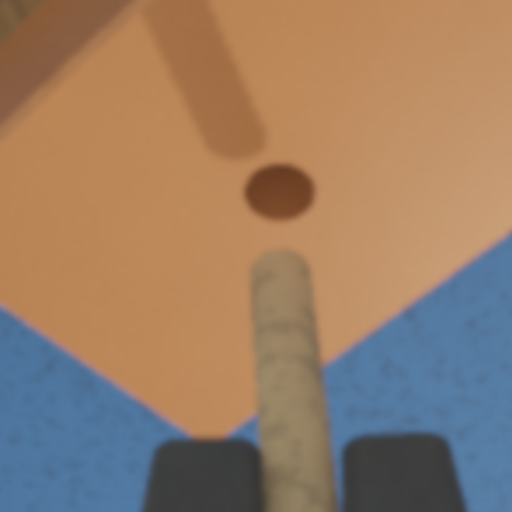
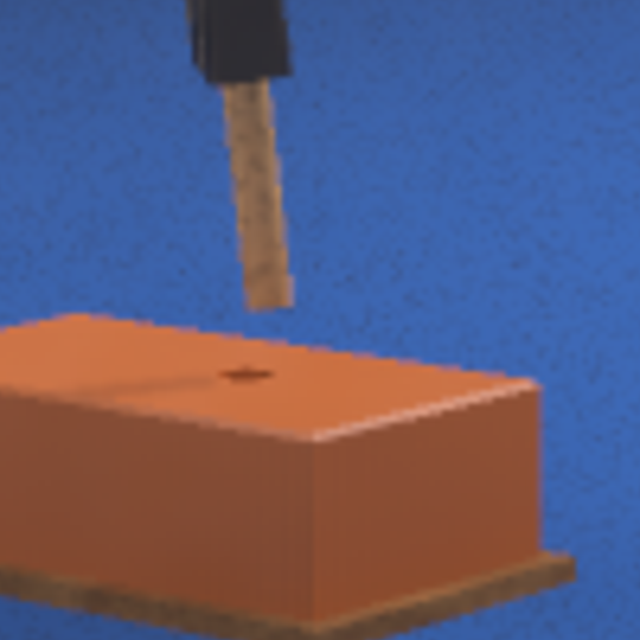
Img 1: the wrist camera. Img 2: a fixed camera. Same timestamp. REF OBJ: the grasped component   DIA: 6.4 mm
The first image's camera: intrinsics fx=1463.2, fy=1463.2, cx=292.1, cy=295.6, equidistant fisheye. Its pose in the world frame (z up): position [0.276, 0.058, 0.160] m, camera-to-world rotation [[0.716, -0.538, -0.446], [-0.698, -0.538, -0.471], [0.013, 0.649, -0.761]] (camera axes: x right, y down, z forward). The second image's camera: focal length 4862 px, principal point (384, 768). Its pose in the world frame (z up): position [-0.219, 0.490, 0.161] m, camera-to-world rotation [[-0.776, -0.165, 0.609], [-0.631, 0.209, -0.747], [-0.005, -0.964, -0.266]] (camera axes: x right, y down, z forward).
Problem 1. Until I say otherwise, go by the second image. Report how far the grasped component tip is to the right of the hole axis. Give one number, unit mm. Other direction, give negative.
3.5
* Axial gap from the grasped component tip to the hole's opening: 9.4 mm
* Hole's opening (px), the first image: (280, 192)
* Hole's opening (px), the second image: (245, 374)
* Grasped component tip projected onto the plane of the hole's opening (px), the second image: (270, 374)
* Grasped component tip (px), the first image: (280, 274)
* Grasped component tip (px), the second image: (269, 306)
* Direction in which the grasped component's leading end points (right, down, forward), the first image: [-0.06, -0.57, 0.82]
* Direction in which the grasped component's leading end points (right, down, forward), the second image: [0.10, 0.97, 0.23]
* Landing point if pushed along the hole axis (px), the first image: (279, 218)
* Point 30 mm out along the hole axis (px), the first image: (282, 390)
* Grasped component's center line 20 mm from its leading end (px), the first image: (291, 398)

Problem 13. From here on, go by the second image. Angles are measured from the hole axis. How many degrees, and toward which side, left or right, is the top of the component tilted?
6 degrees, left

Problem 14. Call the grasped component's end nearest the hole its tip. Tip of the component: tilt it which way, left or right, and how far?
6° to the left
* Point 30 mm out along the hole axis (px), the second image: (242, 157)

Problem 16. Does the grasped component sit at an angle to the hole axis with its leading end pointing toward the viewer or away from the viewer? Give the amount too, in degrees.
2° toward

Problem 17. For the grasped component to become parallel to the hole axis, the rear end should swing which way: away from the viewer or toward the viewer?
Toward

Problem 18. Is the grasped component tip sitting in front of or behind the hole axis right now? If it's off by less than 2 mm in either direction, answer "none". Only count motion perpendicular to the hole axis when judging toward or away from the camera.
none

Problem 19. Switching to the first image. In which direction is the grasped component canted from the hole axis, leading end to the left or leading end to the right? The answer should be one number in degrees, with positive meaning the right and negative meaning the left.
-2

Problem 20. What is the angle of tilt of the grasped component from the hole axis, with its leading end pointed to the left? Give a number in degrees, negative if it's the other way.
2
